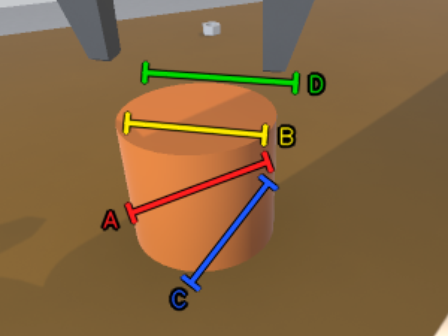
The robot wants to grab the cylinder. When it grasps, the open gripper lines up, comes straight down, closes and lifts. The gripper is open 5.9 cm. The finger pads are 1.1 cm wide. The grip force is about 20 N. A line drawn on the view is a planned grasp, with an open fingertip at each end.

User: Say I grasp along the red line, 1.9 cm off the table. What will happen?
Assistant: It's held firmly, and lifts cleanly.
